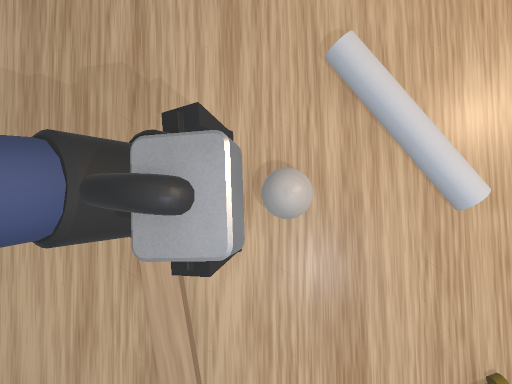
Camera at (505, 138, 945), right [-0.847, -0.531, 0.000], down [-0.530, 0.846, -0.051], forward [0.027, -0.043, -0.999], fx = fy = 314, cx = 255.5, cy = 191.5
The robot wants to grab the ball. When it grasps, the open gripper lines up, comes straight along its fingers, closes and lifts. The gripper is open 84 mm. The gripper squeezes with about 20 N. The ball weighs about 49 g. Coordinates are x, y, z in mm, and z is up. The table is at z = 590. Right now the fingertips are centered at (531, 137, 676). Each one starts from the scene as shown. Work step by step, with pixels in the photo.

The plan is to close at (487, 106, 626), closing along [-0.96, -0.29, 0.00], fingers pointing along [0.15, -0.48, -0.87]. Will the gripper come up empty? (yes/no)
Open fingertips: (248, 179) and (327, 201)
Their height above the table: 36 mm
Way in: clear.
The fingers overlap it by 20 mm from their tips.
Width at the pads: 50 mm
Once gripped, the pads press on it about 15° from head-on.
Weight: about 49 g
Center of mass: (286, 193)
The pads can hold that.
Answer: no

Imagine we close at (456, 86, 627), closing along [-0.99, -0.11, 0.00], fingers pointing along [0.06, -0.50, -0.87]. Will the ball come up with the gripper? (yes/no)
Open fingertips: (286, 172) and (361, 208)
Their height above the table: 37 mm
Way in: a finger hits the ball at (280, 184).
Answer: no

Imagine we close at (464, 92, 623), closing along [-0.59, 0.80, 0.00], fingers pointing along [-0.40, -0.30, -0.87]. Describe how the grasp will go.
Open fingertips: (310, 150) and (317, 232)
Their height above the table: 33 mm
Way in: clear.
The fingers overlap it by 25 mm from their tips.
They meet a corner or a slope.
That's too steep for friction to hold.
Answer: It slips out of the fingers as they lift.

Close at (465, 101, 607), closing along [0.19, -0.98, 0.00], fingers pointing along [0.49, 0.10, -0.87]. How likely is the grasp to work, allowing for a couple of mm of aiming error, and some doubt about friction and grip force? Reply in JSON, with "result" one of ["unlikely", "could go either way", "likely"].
Open fingertips: (292, 234) and (319, 162)
Their height above the table: 17 mm
Way in: clear.
The fingers overlap it by 17 mm from their tips.
They only catch its edge, so the first finger pushes it aside.
Answer: {"result": "unlikely"}

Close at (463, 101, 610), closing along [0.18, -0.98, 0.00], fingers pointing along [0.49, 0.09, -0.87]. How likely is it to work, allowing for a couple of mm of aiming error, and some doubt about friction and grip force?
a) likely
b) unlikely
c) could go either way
Open fingertips: (293, 236) and (321, 162)
Their height above the table: 20 mm
Way in: clear.
The fingers overlap it by 14 mm from their tips.
They meet a corner or a slope.
That's too steep for friction to hold.
Answer: b
